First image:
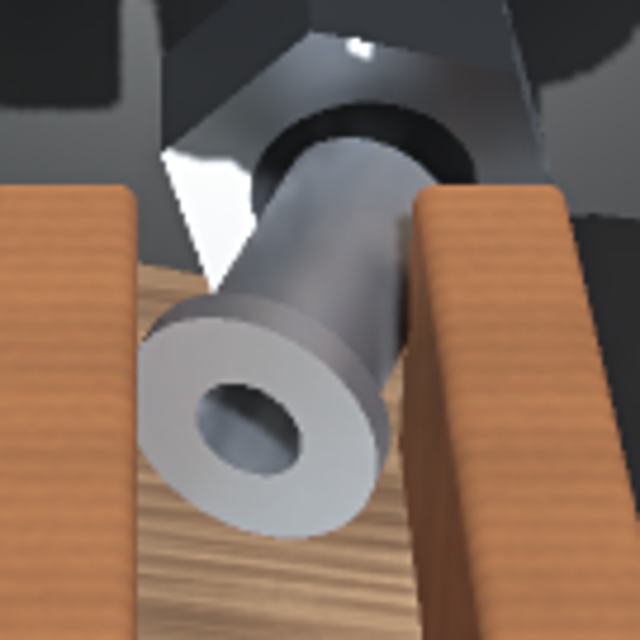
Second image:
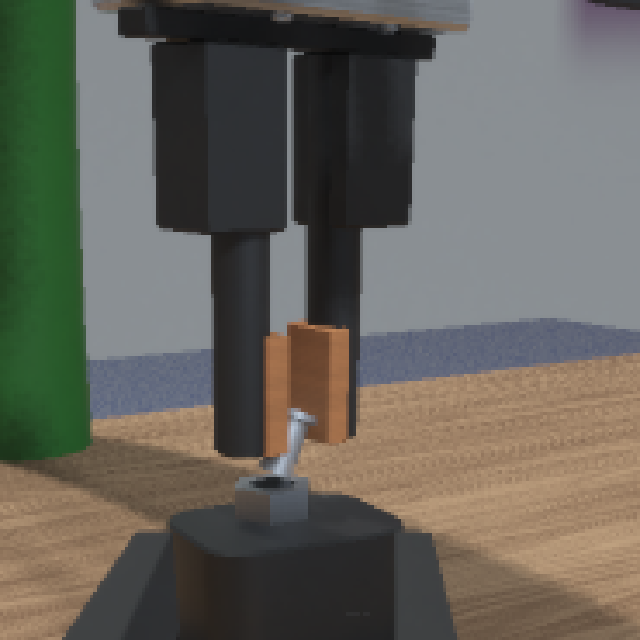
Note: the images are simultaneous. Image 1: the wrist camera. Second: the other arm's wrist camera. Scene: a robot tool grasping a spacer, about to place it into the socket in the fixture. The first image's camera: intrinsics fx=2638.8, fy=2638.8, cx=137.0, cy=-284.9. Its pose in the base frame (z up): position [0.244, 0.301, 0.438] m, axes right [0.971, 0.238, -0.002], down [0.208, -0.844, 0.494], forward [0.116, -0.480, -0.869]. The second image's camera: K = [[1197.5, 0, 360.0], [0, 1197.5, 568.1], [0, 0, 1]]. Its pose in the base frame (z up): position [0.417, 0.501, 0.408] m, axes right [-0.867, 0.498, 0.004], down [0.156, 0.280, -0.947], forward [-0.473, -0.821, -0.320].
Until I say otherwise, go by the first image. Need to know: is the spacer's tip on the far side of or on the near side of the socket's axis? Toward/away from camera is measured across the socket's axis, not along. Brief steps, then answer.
The first image: tip at (369, 214), socket at (363, 193)
The second image: tip at (274, 473), socket at (272, 483)
Let g be the gap along the axis, d the offset away from the first image's camera, and s the offset to the right in the first image
s ≈ 0.2 mm
In the first image it looks 1.1 mm out along the axis: 0.64 g + 0.76 d = 1.1
In the second image it looks 2.7 mm out along the axis: 0.97 g + 0.17 d - 0.18 s = 2.7
Solving: g = 3.0 mm, d = -1.1 mm
Answer: Near side

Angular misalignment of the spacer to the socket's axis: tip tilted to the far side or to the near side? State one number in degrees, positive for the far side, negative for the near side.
+5

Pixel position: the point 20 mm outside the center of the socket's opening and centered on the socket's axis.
(393, 462)

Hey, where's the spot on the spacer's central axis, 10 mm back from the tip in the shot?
(305, 328)

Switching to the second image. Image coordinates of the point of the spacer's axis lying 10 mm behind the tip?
(286, 438)

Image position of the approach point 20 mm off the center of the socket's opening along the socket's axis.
(271, 411)

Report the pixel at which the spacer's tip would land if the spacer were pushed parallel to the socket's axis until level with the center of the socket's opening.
(275, 484)

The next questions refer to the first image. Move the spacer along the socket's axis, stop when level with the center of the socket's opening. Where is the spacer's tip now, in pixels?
(365, 178)
